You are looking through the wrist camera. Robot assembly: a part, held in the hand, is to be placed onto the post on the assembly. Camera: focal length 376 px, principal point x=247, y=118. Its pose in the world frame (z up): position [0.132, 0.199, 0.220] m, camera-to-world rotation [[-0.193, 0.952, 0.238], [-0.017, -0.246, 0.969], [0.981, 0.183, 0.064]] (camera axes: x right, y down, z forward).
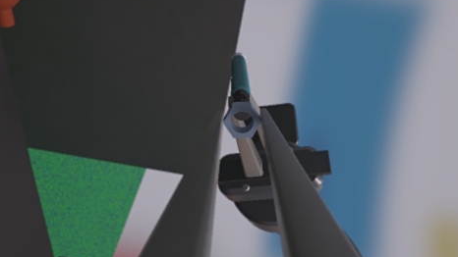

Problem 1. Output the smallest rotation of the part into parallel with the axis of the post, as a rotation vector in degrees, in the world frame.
[0, 0, 0]

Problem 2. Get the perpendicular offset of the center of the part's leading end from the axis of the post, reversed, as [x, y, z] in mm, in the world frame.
[2.5, 0.2, 0.6]

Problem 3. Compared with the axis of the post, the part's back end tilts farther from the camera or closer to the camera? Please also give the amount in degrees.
0.0°

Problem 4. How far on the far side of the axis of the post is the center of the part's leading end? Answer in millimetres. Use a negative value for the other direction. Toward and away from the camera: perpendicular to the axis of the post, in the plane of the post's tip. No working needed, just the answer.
-2.6

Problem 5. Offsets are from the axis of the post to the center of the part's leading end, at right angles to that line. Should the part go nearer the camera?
No

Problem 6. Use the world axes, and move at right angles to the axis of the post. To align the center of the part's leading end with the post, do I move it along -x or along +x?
+x

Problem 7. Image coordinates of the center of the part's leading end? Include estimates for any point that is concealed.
x=242, y=116

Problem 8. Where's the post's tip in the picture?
x=241, y=112

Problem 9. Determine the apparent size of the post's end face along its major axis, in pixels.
17 px

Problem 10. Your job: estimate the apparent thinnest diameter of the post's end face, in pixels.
16 px

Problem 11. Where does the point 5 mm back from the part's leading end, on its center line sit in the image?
x=242, y=121

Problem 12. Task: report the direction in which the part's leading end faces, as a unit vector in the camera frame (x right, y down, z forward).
[-0.02, -0.33, 0.95]

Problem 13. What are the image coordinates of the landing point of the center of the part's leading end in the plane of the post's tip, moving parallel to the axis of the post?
x=241, y=107
